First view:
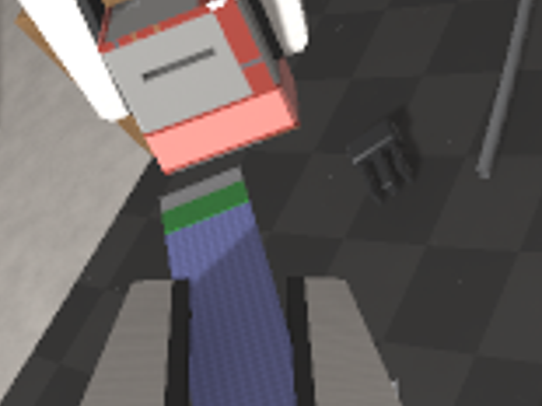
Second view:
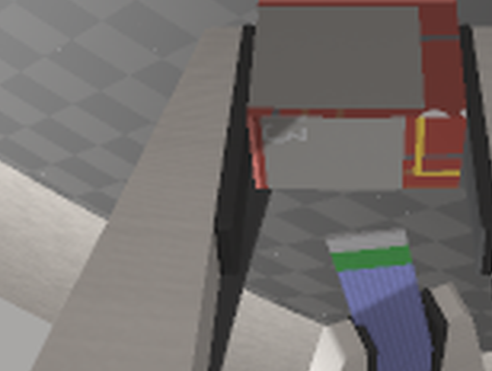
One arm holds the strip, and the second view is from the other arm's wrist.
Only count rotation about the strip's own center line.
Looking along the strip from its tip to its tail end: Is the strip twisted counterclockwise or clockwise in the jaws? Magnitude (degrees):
Clockwise, 21°

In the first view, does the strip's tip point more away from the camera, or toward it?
Away
